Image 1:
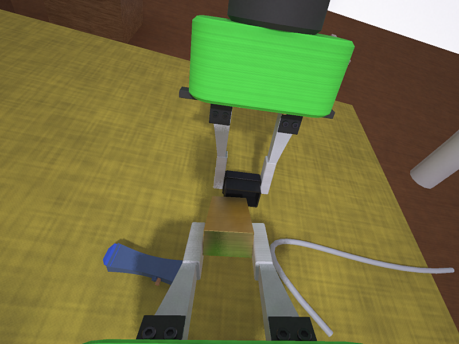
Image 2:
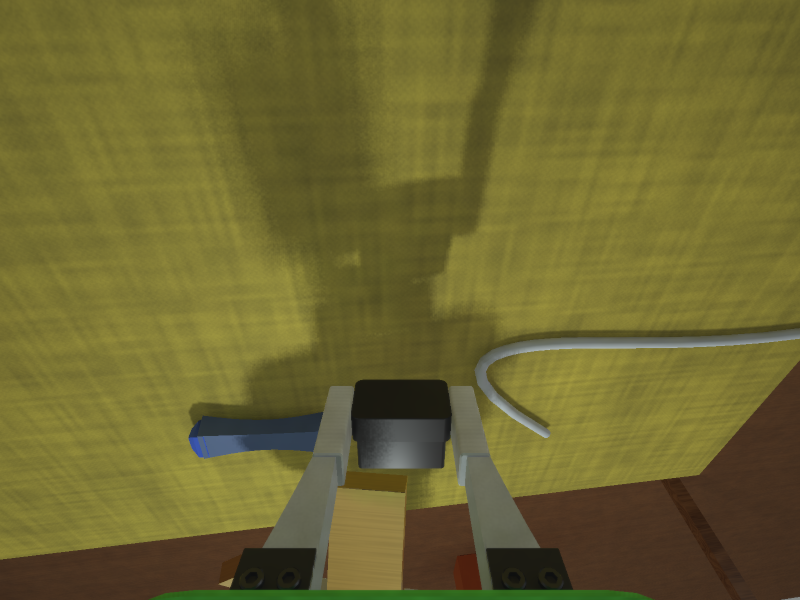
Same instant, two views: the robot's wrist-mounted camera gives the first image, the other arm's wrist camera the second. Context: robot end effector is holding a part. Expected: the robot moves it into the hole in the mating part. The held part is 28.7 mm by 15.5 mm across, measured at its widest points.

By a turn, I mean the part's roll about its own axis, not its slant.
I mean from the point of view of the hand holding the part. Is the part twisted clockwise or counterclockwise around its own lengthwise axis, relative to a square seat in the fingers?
Clockwise
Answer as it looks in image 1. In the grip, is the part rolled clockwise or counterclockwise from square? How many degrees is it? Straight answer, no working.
3° clockwise
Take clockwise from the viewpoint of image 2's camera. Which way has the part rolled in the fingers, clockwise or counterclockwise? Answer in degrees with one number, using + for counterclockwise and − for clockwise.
3
